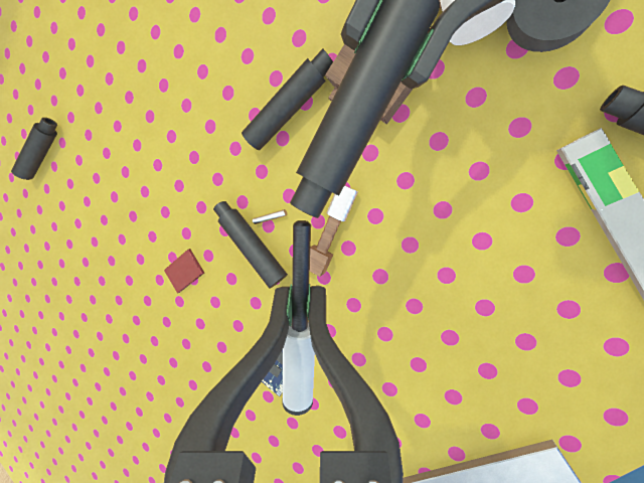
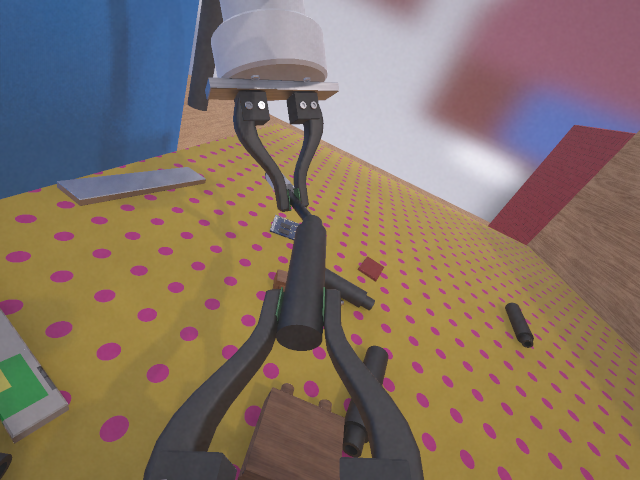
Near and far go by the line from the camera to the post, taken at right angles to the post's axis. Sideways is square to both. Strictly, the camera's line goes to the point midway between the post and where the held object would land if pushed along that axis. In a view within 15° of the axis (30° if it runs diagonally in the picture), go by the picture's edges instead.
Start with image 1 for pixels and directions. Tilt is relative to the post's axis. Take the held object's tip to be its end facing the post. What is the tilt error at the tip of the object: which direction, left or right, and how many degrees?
Left, 26°

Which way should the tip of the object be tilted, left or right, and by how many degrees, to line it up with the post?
Right, 26 degrees

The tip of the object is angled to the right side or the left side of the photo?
It is angled to the left side.

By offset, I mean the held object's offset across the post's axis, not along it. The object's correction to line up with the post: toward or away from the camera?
Away

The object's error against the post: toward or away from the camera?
Toward

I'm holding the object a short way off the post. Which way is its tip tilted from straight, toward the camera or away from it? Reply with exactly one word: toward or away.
toward

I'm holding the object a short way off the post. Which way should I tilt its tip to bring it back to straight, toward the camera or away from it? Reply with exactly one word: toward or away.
away

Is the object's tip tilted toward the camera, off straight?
Yes.
